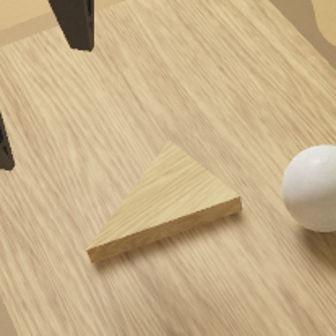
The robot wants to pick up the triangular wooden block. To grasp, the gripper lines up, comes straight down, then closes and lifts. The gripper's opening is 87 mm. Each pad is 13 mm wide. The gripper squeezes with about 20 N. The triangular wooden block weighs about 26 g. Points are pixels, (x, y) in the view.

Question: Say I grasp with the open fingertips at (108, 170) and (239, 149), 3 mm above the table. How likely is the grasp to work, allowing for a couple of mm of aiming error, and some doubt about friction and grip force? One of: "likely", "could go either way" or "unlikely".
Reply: could go either way
